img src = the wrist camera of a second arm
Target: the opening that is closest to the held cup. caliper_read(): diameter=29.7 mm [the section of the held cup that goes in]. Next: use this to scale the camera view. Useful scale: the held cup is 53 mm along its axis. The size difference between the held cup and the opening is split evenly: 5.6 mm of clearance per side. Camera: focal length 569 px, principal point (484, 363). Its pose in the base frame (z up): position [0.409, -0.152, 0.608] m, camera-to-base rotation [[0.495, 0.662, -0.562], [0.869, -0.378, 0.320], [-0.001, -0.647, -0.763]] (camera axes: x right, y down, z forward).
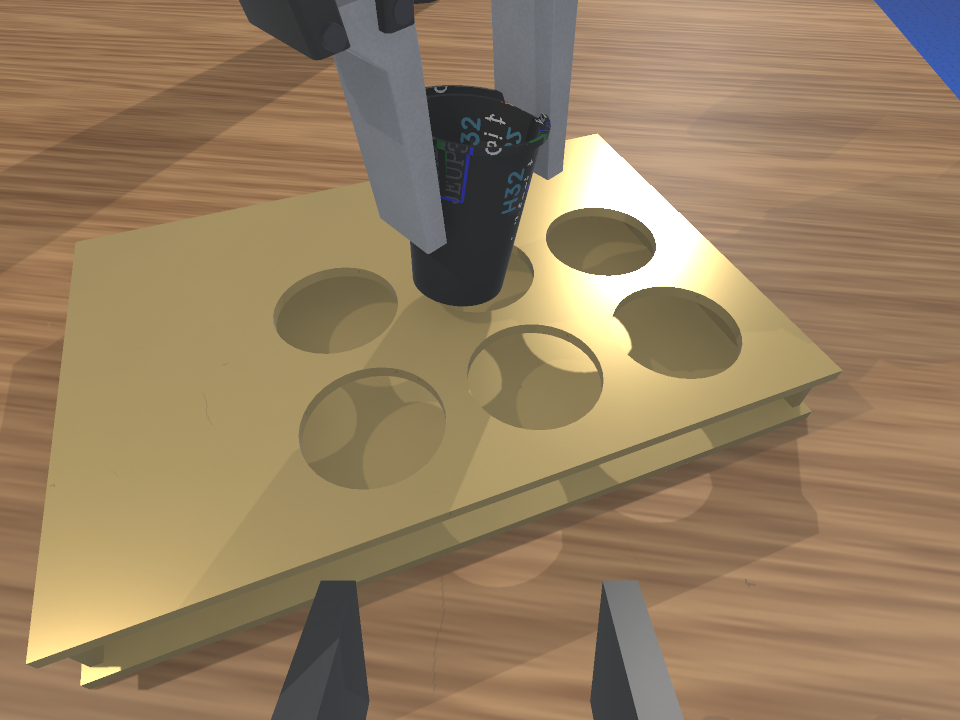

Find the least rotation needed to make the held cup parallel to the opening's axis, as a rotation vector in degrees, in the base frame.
[8, 1, 0]
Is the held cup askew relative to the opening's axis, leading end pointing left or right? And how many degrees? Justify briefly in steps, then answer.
Leading end at (458, 277)
50 mm back along its center line: (472, 125)
If it were straight, that would be at (451, 132)
The difference has a component of 21.6 px right
At about 3.77 px/mm, that's 21.6 / 3.77 = 5.7 mm
Its rear end leans asin(5.7 / 50) = 7° that way, so its leading end points left
=> Left, 7 deg
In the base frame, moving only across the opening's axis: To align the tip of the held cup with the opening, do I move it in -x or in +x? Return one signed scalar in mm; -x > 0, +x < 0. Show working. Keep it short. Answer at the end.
Move right ≈ 6.2 mm, along [0.46, 0.89, 0.00]
Move away from the camera ≈ 12.5 mm, along [-0.89, 0.46, 0.00]
x: 6.2 × 0.46 + 12.5 × -0.89 = -8.3 mm
=> 8.3
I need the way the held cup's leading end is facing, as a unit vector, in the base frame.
[0.03, -0.14, -0.99]
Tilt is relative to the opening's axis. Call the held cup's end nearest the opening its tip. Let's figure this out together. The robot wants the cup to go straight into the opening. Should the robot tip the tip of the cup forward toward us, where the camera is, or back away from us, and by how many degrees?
Back away from us, 5 degrees.
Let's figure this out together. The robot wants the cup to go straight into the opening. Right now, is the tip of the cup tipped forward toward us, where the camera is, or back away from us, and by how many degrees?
Forward toward us, 5 degrees.
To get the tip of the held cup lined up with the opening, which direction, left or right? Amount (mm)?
Right, 6.2 mm
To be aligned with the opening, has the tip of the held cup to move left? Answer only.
No
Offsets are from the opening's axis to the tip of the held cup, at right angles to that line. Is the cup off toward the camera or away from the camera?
toward the camera
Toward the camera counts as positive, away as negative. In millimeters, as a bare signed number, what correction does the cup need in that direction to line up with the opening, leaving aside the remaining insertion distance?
-12.5
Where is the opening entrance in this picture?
(476, 271)
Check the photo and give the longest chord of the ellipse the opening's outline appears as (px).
115 px
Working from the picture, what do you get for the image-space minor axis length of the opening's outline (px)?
76 px
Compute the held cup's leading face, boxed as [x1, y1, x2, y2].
[412, 252, 502, 306]
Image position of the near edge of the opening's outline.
(478, 312)
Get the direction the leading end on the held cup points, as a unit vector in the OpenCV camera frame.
[-0.11, 0.71, 0.70]
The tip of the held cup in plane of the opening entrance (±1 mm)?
No
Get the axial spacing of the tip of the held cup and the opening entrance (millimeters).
8.3 mm
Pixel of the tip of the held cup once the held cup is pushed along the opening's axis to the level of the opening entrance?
(458, 296)
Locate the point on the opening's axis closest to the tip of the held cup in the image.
(475, 253)
